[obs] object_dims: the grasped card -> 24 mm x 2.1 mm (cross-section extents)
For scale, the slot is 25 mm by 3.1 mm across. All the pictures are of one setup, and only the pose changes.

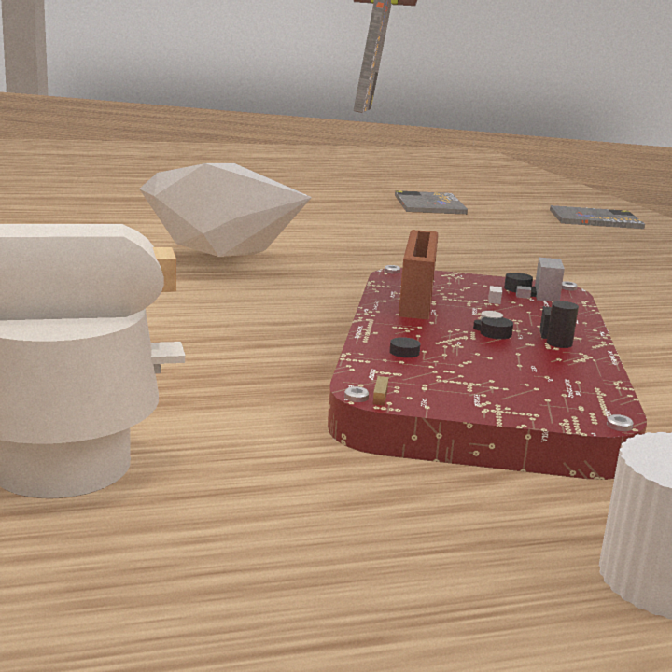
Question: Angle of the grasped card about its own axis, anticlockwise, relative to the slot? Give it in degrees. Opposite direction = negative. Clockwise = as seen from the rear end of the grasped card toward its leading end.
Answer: 1

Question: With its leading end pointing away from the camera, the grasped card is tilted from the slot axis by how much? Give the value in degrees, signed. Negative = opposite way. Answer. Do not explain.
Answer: -3

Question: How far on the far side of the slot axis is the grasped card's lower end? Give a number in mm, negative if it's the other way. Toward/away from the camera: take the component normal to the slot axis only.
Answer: 3.1

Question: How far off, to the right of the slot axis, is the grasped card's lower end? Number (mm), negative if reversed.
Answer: -16.3
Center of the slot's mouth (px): (422, 243)

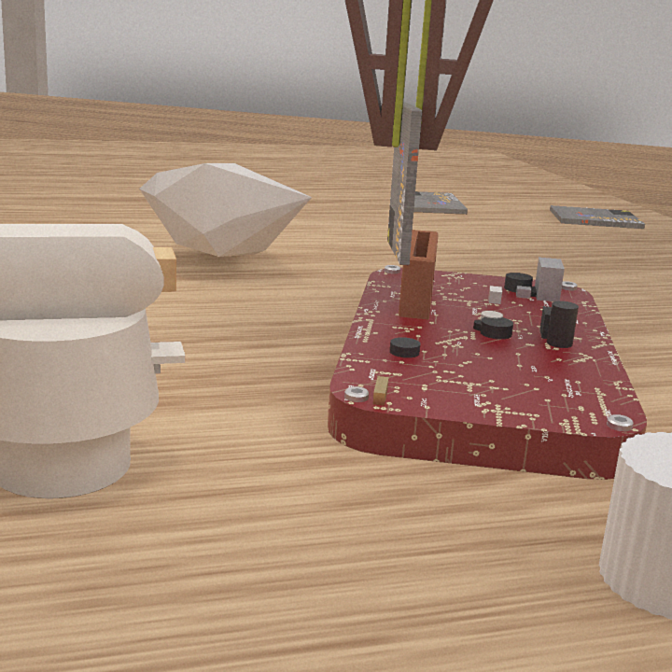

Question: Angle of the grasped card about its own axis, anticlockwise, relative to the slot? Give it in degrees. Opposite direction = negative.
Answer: 11

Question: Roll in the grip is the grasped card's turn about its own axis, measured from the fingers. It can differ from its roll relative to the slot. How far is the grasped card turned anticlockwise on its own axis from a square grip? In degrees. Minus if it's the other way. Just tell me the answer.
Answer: 11

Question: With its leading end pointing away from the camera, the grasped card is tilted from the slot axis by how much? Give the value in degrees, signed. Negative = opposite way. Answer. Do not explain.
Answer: -2

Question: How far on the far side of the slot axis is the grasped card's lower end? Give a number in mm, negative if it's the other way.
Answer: -12.9

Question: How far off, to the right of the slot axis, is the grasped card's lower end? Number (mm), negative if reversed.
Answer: -5.4
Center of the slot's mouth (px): (422, 243)

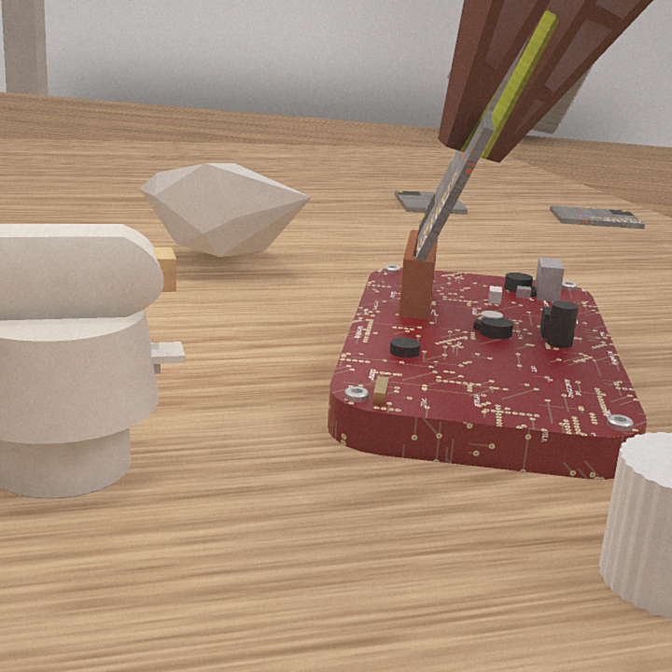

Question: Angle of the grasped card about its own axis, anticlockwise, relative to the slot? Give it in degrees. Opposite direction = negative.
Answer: 3

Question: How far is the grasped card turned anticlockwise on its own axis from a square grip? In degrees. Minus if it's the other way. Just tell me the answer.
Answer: -30

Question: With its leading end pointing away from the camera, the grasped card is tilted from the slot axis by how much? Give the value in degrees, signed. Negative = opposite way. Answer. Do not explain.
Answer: 6

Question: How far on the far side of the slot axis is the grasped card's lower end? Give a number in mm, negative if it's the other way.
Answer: -6.7

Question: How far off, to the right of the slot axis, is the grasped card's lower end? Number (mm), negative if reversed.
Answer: -0.1
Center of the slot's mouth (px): (422, 243)

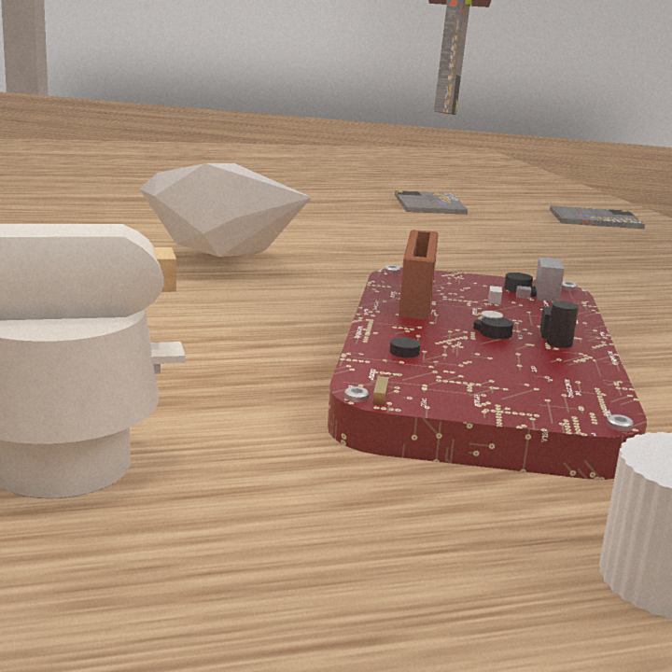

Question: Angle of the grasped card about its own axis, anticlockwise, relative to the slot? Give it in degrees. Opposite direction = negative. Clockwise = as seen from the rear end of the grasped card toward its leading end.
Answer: -7

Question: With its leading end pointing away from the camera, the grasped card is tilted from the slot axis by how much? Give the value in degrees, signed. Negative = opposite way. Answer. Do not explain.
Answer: -6

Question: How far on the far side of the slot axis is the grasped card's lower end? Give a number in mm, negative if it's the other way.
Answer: 2.4

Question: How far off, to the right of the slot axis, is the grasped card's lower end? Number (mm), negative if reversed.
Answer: 2.5
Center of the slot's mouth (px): (422, 243)

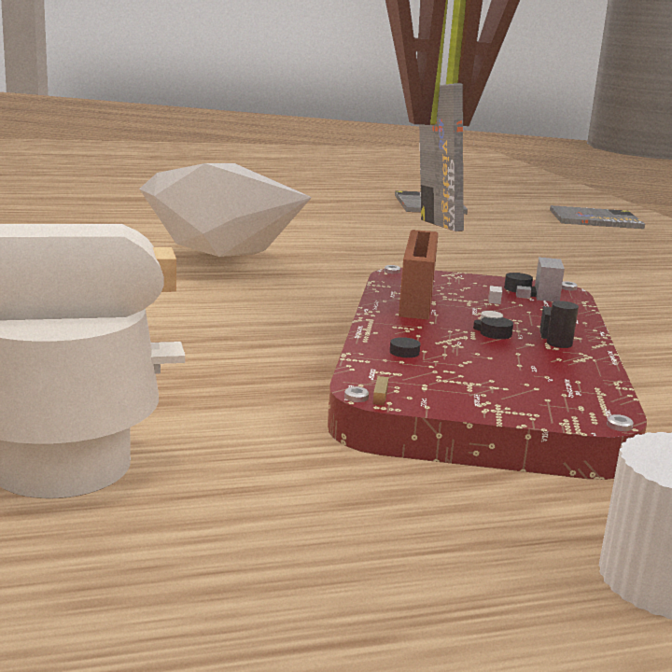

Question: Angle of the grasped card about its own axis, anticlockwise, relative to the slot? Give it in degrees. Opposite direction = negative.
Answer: 21

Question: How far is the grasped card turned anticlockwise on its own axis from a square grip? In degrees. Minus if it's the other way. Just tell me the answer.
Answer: 0

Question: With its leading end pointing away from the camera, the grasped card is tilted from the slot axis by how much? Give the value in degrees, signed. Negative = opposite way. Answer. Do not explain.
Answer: -5

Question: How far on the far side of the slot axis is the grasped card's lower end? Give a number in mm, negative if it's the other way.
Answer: 2.2

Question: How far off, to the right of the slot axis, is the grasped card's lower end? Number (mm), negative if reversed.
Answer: 4.1
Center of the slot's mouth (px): (422, 243)

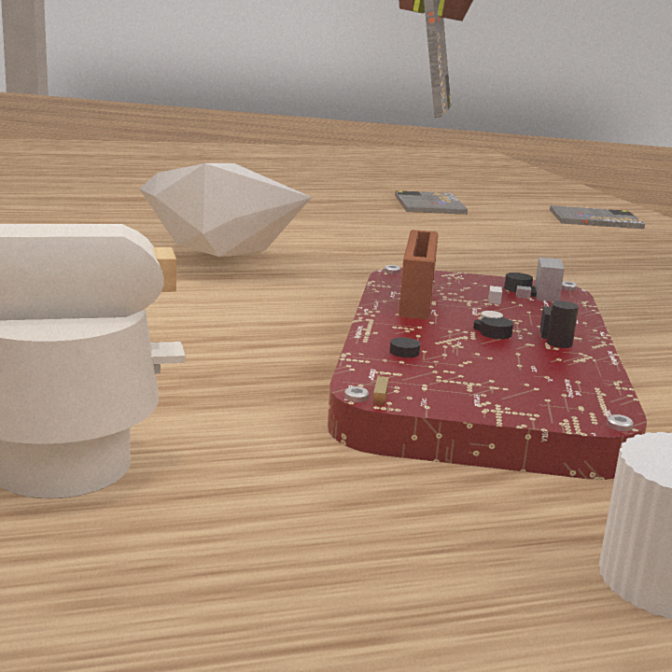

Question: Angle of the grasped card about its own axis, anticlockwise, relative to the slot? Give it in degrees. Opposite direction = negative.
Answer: -4

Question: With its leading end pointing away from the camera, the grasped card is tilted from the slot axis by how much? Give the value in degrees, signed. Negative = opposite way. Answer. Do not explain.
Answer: -1

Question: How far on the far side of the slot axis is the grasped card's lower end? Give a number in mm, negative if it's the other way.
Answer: 28.3

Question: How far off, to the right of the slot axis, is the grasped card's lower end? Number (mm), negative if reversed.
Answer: 2.1
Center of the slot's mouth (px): (422, 243)

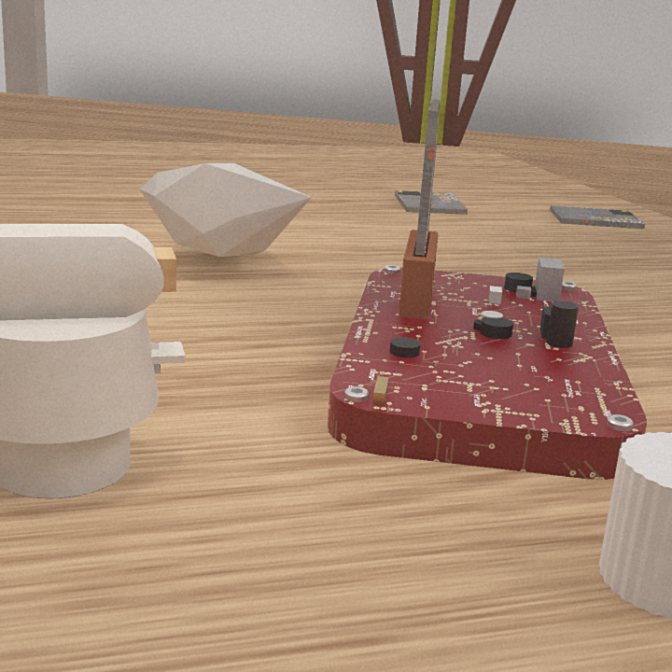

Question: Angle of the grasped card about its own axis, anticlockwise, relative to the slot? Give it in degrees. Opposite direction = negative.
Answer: 0

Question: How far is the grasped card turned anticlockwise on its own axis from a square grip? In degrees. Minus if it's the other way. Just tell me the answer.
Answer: 0

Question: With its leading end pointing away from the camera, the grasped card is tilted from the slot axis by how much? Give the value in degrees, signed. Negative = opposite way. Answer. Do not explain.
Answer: 0

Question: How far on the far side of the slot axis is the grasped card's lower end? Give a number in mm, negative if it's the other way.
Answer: 0.0

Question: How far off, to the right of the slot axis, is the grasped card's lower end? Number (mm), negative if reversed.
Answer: 0.0
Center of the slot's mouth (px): (422, 243)

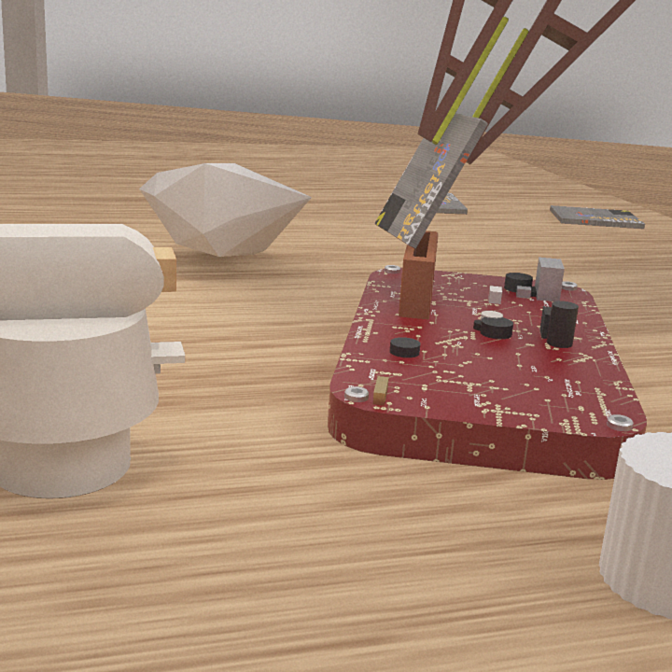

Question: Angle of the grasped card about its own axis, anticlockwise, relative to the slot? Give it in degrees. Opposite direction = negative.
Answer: 23

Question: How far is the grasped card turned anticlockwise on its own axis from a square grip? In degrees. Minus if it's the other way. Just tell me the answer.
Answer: 23

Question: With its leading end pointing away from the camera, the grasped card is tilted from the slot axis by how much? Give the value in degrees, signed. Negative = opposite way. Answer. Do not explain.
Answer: -13

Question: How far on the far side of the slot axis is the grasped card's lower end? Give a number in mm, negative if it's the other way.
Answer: 1.7

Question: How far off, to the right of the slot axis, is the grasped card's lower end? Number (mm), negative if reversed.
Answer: -6.8
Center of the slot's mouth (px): (422, 243)
